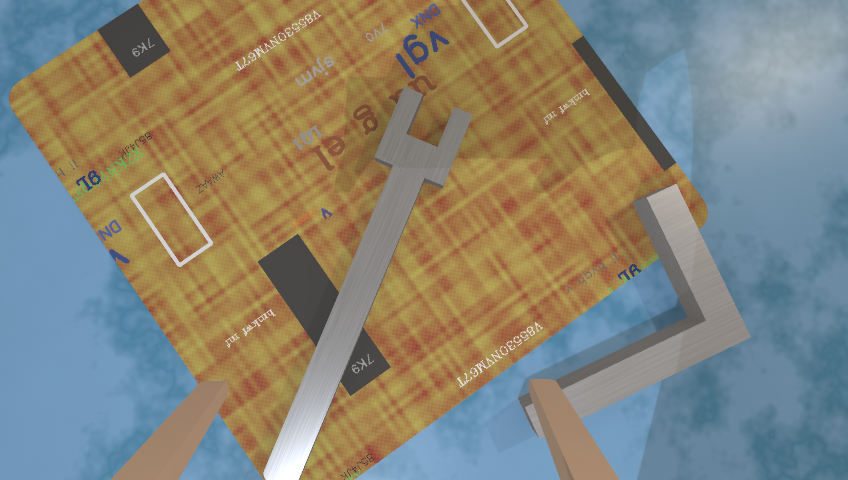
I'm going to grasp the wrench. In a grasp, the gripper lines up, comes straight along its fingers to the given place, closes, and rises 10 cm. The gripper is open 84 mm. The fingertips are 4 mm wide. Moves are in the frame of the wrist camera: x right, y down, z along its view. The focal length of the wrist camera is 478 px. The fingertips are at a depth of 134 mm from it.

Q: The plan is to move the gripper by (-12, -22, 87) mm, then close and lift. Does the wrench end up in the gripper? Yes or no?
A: No
